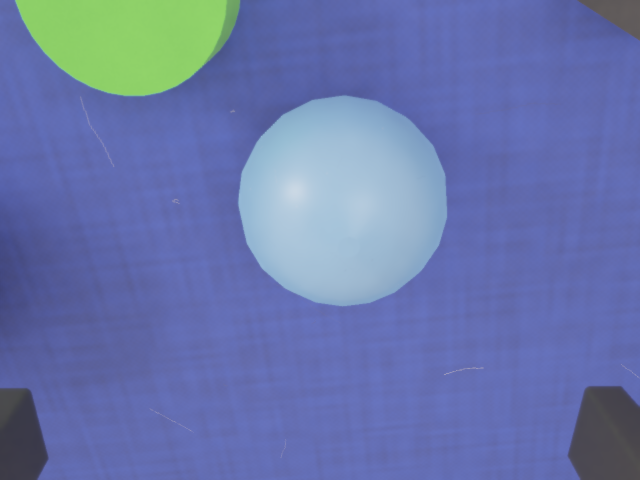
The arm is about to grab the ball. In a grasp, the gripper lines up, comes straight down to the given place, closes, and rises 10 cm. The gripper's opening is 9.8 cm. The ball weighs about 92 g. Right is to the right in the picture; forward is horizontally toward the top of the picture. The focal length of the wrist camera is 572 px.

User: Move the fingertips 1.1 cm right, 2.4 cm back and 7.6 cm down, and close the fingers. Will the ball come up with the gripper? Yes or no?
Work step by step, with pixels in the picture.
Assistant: Open fingertips: (193, 313) and (497, 312)
Their height above the table: 4.9 cm
Way in: clear.
The fingers overlap it by 0.7 cm from their tips.
They meet a corner or a slope.
That's too steep for friction to hold.
Answer: No
